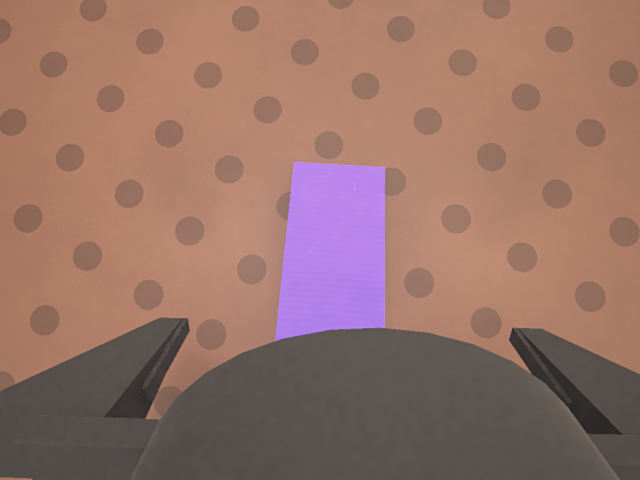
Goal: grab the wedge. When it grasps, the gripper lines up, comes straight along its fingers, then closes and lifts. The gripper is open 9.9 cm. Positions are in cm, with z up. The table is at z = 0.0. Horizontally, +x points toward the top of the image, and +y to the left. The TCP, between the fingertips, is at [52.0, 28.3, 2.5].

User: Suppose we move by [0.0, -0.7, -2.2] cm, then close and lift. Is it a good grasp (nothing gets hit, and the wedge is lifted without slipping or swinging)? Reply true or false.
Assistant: true

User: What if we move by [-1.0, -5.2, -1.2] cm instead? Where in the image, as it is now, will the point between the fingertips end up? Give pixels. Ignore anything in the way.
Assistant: [500, 353]
